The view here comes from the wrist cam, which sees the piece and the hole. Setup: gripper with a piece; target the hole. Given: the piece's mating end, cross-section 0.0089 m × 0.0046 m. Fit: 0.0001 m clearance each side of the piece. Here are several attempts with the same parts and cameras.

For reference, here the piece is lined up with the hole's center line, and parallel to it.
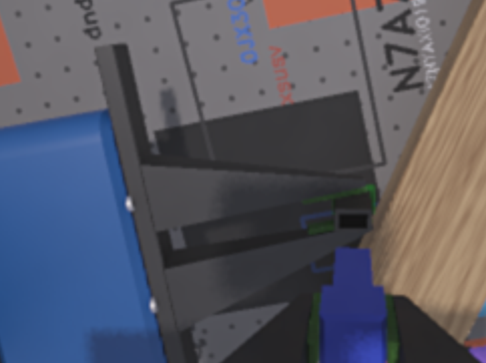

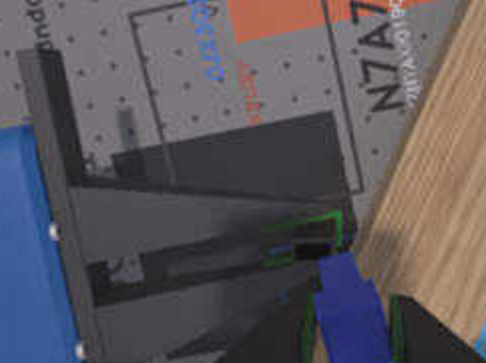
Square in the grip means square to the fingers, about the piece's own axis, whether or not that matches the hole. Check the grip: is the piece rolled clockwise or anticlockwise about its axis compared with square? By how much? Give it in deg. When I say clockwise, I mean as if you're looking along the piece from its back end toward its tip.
Anticlockwise, 15°
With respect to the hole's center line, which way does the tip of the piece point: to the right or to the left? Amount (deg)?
Left, 6°
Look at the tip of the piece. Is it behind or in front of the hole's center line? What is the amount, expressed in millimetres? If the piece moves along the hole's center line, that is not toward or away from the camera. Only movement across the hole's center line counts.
Behind, 1 mm
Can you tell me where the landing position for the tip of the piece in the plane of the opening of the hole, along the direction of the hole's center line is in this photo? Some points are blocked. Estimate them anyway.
(337, 258)

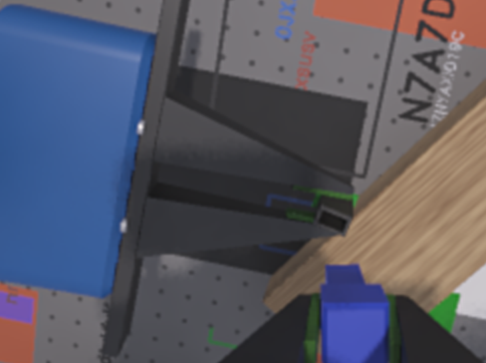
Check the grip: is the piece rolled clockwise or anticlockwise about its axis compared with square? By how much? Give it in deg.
0°
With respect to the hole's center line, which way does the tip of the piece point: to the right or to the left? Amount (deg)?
Left, 3°
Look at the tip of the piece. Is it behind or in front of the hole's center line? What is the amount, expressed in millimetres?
0 mm
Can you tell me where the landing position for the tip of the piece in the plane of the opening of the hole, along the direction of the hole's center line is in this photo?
(344, 222)

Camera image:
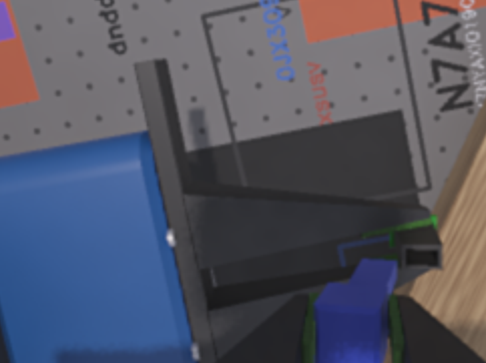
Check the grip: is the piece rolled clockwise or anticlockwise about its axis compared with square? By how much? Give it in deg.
0°
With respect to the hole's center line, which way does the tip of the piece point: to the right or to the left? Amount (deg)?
Right, 9°
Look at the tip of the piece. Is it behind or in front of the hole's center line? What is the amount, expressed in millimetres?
In front, 3 mm
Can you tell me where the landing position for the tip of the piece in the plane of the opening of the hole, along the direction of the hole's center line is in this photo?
(377, 254)

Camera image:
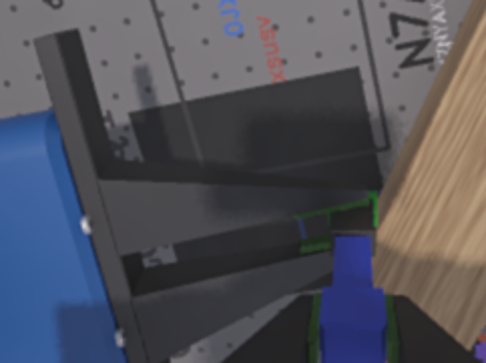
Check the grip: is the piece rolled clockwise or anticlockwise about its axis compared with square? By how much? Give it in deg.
0°
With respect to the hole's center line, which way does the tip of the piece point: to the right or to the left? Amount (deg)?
0°
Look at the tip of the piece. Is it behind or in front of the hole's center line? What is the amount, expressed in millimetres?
0 mm
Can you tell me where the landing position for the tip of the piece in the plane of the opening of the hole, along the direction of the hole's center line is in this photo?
(352, 244)

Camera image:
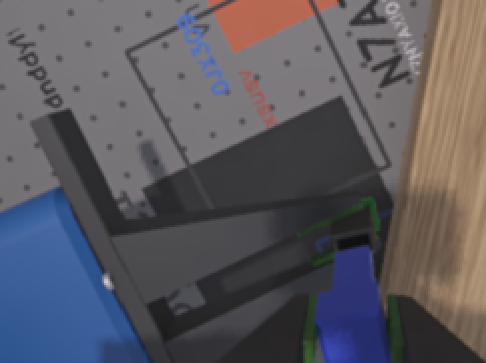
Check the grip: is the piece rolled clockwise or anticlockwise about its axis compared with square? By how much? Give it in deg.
Anticlockwise, 14°
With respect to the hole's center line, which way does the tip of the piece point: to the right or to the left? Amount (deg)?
0°
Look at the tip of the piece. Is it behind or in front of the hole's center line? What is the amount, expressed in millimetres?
0 mm
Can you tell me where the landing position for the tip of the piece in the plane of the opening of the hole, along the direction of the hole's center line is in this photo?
(353, 244)

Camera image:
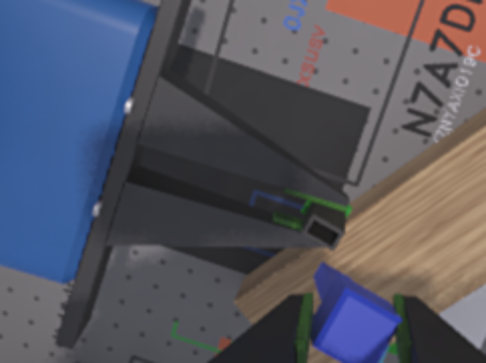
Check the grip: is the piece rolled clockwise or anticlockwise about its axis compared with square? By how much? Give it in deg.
Clockwise, 30°
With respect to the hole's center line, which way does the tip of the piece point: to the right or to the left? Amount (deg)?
Left, 7°
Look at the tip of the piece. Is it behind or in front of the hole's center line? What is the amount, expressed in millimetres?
Behind, 2 mm
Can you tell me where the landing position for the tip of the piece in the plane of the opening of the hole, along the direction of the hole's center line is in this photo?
(335, 241)

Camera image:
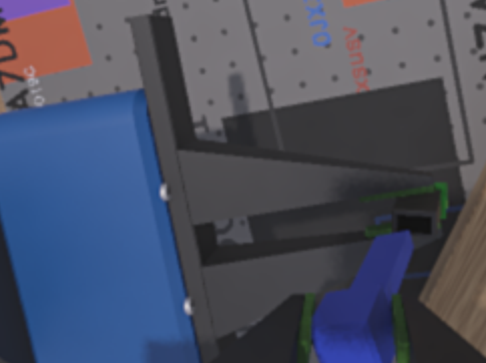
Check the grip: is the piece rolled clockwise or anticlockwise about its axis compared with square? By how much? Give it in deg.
Anticlockwise, 19°
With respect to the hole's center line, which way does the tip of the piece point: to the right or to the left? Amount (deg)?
Right, 2°
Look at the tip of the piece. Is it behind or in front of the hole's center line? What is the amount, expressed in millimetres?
Behind, 5 mm
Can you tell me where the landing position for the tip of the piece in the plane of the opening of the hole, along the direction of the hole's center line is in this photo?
(396, 237)
